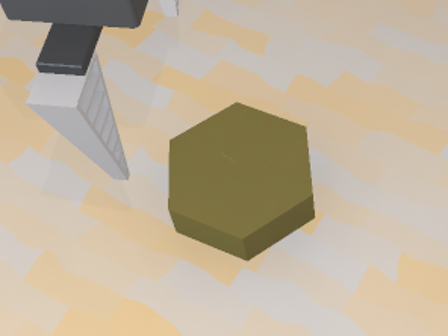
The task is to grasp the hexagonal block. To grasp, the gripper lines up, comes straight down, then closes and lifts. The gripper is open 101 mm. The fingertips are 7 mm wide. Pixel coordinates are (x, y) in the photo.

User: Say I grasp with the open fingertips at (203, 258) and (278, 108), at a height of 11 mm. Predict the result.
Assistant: It's held firmly, and lifts cleanly.
